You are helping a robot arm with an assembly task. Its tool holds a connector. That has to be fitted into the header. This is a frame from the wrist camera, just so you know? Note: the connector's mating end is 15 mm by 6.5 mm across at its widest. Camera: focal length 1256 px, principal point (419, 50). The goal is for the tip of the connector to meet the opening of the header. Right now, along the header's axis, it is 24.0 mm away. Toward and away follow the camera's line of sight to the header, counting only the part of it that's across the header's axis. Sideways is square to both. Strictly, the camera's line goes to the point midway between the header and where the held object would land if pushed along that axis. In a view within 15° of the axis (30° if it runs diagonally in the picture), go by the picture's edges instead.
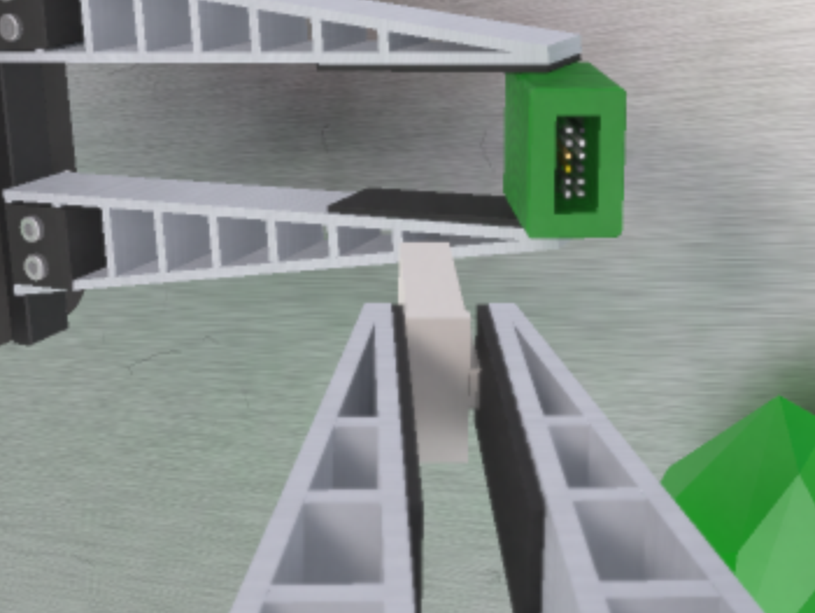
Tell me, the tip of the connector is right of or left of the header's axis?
left
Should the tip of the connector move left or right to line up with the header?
right
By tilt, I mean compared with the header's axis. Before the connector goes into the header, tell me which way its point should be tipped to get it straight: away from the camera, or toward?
Toward
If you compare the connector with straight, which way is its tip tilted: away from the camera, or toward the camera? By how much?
Away from the camera, 2 degrees
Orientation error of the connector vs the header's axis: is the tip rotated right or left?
right
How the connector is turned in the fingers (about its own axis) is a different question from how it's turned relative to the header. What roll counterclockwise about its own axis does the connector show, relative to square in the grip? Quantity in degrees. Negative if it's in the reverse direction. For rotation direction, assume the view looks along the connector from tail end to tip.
0
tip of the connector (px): (423, 296)
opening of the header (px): (577, 164)
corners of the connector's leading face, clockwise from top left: (399, 241), (448, 241), (446, 350), (397, 350)
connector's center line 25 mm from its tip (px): (434, 373)
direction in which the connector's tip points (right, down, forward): [-0.05, -0.15, 0.99]
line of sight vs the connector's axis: 20°
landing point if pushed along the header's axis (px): (408, 240)
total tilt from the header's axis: 2°
